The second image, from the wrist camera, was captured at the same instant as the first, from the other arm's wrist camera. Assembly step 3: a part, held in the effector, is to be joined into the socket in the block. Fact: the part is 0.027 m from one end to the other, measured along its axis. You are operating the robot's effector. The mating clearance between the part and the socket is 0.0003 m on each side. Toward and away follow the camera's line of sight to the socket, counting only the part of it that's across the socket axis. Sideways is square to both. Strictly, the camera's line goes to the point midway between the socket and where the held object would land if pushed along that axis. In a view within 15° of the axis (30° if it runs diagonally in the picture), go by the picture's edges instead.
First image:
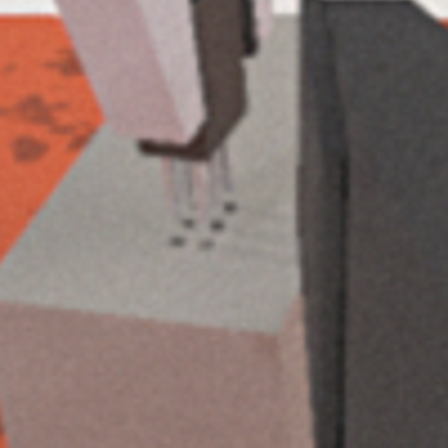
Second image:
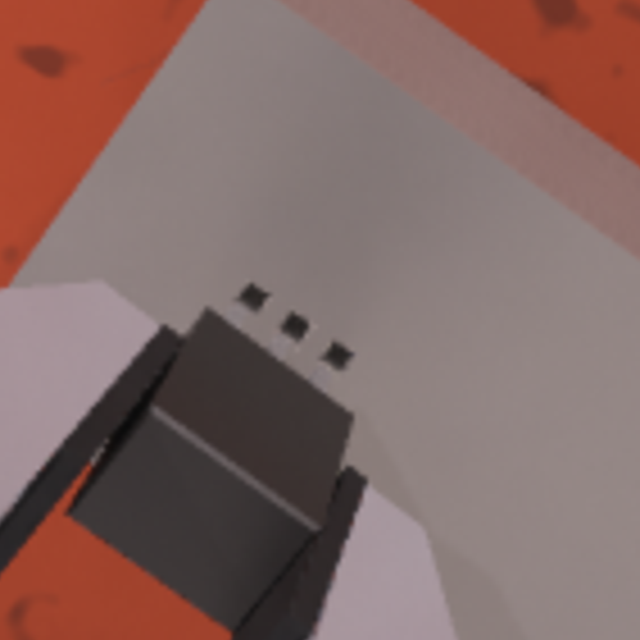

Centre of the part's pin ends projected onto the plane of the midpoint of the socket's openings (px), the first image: [205, 225]
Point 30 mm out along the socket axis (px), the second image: [190, 505]
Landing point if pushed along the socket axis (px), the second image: [271, 350]
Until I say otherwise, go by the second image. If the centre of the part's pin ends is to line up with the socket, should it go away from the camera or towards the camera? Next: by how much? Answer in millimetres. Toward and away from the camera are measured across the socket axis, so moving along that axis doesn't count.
Towards, 0.4 mm
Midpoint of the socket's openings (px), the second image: [280, 348]
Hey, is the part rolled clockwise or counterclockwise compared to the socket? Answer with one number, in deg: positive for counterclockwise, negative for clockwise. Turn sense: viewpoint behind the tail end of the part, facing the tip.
-3
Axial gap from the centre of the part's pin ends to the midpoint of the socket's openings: 2.9 mm
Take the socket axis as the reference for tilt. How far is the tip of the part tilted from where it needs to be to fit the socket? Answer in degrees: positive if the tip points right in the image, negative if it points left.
-2°
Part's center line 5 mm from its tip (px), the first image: [198, 163]
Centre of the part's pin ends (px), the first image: [202, 203]
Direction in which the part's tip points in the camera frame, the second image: [-0.03, -0.21, 0.98]
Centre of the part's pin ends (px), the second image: [263, 362]
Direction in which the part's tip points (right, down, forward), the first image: [0.08, 0.88, 0.46]
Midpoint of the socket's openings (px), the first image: [202, 223]
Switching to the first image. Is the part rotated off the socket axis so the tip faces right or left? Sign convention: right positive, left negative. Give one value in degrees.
-2
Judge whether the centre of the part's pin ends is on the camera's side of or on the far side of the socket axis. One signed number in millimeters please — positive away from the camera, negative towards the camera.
-0.6
